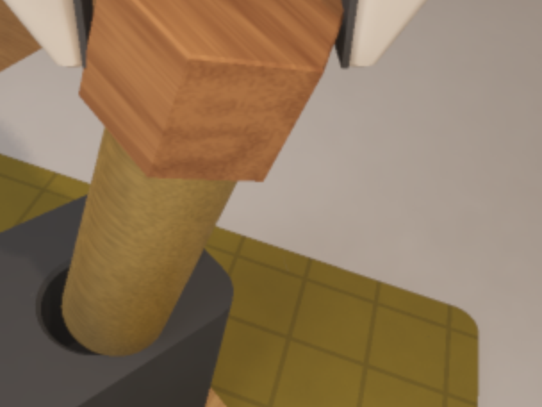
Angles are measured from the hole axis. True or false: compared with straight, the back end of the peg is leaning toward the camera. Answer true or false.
true
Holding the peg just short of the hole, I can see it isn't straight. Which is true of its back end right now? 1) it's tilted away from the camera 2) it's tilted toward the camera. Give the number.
2
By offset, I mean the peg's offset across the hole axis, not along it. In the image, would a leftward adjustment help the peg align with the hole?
Yes
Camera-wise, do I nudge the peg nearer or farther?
farther
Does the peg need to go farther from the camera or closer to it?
Farther from the camera, by 3.7 mm.
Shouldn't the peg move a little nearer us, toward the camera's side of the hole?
No
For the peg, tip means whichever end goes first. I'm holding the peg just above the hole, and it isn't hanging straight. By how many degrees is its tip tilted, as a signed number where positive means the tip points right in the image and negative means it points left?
-9°
